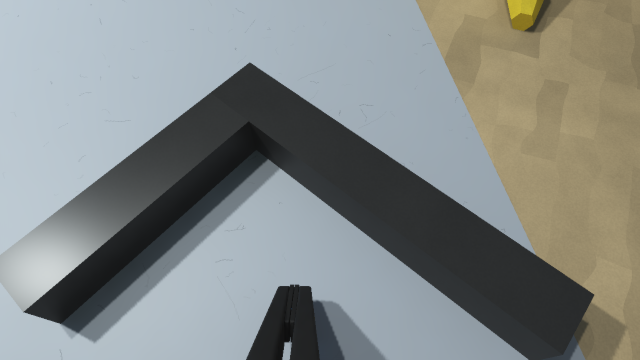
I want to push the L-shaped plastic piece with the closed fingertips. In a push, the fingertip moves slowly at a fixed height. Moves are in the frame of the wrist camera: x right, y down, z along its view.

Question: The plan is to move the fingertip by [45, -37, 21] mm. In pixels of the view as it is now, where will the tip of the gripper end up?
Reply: [410, 187]

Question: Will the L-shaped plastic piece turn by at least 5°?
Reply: Yes
